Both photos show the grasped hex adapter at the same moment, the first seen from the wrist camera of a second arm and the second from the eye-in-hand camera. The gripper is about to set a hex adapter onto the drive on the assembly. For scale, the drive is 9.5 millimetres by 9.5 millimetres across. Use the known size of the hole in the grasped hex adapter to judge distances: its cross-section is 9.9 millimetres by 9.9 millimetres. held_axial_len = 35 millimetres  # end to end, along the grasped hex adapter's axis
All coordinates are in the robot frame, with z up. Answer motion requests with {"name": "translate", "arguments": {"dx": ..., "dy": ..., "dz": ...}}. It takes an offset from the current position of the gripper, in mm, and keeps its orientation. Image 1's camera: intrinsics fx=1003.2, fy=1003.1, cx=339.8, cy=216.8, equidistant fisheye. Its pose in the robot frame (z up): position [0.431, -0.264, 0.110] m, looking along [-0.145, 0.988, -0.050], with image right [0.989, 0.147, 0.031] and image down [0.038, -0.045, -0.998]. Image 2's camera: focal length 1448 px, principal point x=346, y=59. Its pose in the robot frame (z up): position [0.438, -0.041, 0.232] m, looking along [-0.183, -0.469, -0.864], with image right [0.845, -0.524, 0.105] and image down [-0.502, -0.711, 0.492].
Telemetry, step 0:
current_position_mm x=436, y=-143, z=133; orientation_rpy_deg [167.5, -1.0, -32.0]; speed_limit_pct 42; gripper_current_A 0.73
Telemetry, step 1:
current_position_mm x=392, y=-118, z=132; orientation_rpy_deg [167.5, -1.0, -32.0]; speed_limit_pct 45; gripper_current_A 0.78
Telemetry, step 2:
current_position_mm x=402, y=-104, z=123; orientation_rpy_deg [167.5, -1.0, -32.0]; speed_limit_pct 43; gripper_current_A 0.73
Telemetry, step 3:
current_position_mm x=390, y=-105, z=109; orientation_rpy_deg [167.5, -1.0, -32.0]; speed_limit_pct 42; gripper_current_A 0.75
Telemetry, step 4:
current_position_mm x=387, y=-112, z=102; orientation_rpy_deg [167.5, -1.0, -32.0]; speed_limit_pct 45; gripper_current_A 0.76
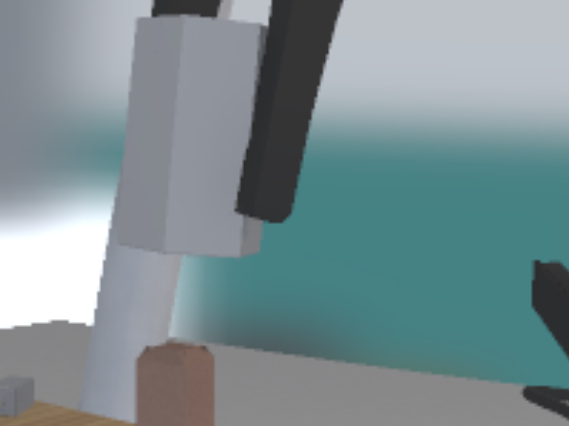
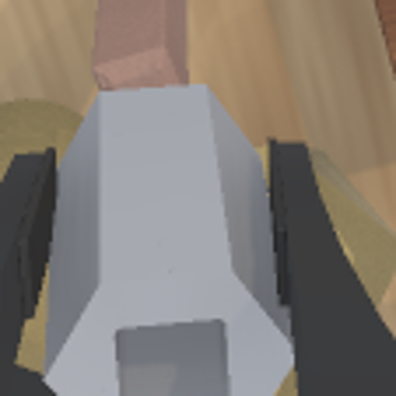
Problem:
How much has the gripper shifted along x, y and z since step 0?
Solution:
x=-49, y=31, z=-31
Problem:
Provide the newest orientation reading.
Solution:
[167.5, -1.0, -32.0]
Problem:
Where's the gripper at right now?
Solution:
x=387, y=-112, z=102
